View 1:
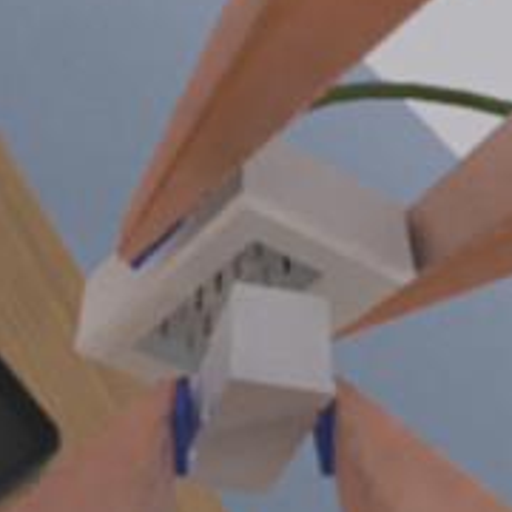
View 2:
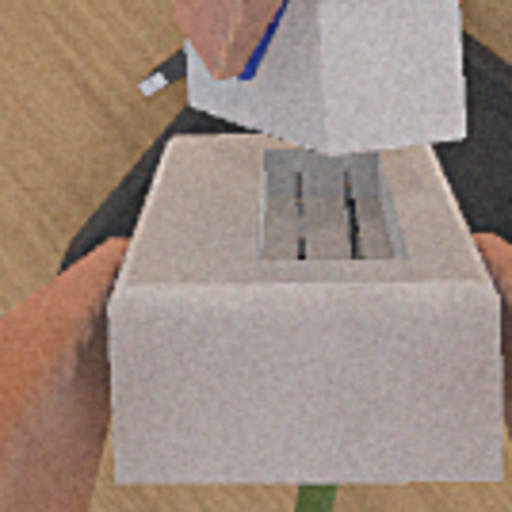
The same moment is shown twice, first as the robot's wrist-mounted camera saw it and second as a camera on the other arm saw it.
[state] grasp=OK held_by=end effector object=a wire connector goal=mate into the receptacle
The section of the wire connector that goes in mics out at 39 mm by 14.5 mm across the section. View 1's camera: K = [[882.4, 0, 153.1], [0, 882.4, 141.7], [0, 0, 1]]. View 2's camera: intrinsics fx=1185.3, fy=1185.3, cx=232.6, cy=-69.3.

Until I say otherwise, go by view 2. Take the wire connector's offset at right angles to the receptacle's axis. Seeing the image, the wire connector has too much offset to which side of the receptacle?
The left
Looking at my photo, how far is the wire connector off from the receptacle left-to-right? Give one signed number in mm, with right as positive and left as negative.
-1.5 mm
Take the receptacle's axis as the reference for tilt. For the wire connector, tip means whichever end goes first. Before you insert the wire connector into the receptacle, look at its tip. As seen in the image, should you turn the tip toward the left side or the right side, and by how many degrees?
The left side, 2 degrees
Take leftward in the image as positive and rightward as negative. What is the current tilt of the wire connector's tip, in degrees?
-2°
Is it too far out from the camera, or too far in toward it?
Too far in toward the camera, 6.7 mm.
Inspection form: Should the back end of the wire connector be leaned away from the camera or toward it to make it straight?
The back end should be leaned 5° toward the camera.
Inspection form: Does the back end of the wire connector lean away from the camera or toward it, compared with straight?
The back end leans 5° away from the camera.
